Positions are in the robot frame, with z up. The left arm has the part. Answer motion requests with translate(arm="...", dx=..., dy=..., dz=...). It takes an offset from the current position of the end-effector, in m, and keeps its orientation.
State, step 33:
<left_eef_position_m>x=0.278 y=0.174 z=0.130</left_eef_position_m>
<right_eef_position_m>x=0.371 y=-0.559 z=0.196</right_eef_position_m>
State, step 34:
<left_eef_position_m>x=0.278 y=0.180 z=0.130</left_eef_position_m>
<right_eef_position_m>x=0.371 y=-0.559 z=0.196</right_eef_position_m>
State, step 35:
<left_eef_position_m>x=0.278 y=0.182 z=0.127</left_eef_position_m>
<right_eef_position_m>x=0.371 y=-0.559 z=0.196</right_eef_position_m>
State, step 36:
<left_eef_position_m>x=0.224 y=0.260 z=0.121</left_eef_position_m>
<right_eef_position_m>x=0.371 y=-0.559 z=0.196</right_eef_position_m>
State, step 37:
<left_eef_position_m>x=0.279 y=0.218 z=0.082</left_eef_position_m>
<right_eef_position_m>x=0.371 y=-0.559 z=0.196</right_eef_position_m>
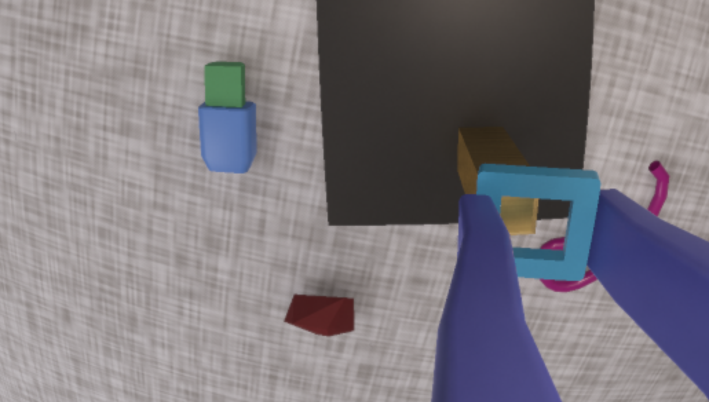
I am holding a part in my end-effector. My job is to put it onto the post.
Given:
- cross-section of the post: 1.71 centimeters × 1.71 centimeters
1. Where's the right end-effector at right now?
x=0.371 y=-0.559 z=0.196
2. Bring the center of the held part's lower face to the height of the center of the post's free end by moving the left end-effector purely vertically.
translate(arm="left", dx=0.000, dy=0.000, dz=-0.013)
